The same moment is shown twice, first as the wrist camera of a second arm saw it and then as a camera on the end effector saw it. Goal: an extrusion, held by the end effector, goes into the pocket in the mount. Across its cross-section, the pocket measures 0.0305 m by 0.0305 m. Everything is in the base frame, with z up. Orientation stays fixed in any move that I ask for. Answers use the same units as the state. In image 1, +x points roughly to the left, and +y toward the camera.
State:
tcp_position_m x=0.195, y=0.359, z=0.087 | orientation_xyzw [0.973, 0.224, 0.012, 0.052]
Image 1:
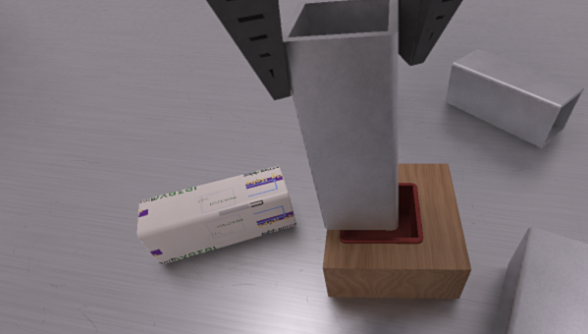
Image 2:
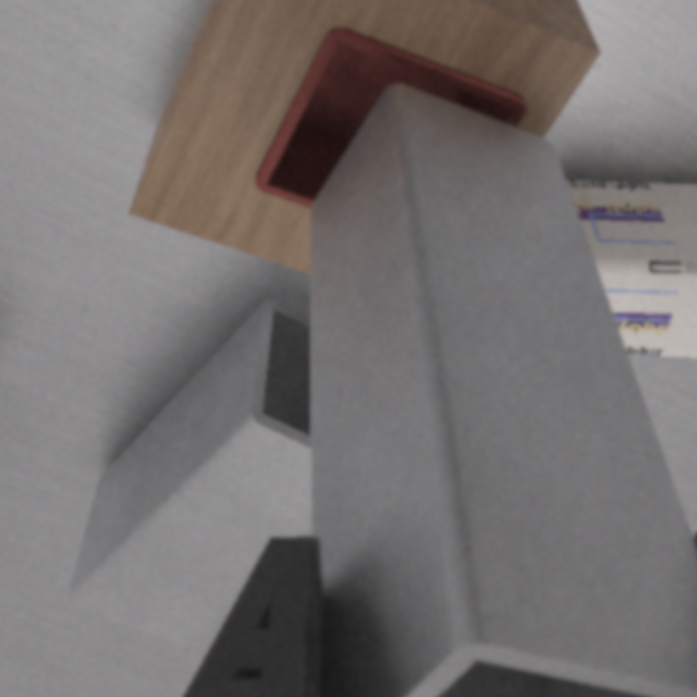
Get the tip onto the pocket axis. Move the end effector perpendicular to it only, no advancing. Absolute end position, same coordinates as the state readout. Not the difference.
x=0.187, y=0.360, z=0.087

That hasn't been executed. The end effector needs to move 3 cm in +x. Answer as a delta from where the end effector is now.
x=0.030, y=0.000, z=0.000
